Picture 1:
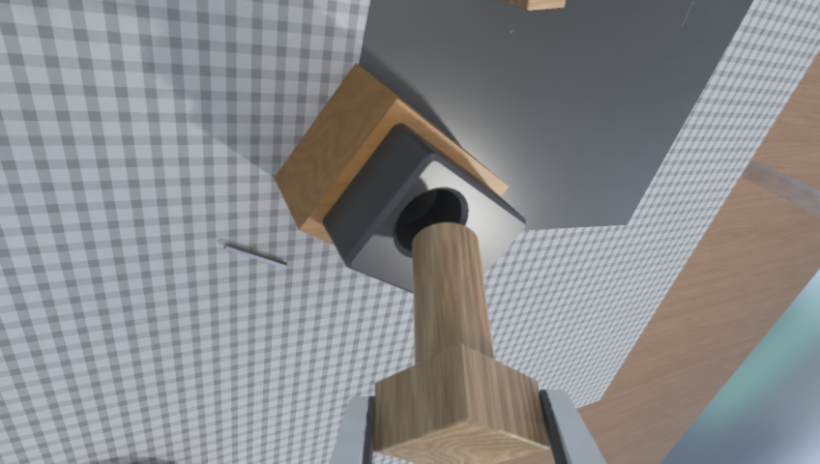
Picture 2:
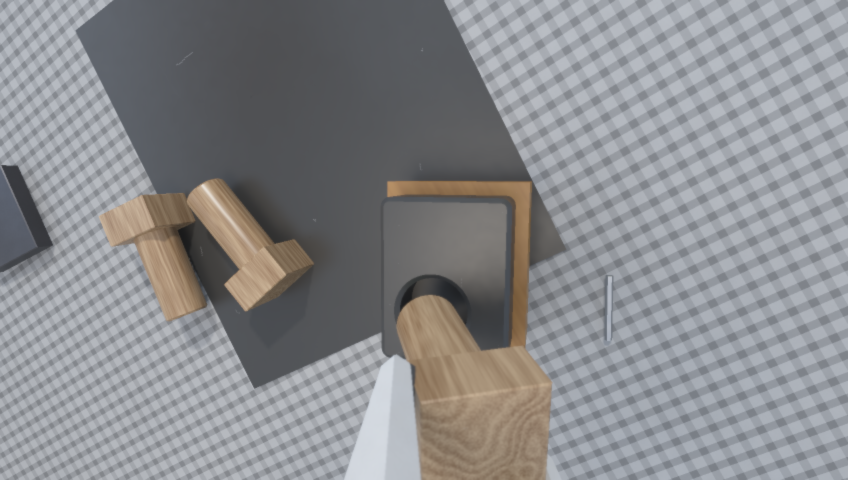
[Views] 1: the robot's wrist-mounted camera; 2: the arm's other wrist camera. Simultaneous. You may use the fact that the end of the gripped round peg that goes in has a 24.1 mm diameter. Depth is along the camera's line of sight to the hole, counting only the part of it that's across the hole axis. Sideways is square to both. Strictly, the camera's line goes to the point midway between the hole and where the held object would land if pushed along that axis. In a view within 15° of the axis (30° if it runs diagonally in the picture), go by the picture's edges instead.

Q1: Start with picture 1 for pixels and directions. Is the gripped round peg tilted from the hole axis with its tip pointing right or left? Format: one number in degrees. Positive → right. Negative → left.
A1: 27

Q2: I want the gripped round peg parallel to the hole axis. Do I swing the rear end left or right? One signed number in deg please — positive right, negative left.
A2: 27
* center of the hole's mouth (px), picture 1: [431, 224]
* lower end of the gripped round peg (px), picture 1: [445, 242]
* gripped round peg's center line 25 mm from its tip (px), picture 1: [449, 300]
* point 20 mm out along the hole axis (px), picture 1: [458, 255]
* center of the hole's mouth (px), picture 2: [432, 313]
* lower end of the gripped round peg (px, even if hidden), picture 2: [426, 322]
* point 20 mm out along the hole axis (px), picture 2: [420, 327]
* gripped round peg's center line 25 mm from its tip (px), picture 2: [442, 355]
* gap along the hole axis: 11.6 mm
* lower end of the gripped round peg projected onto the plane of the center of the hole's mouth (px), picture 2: [433, 314]
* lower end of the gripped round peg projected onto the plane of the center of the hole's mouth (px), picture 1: [430, 225]
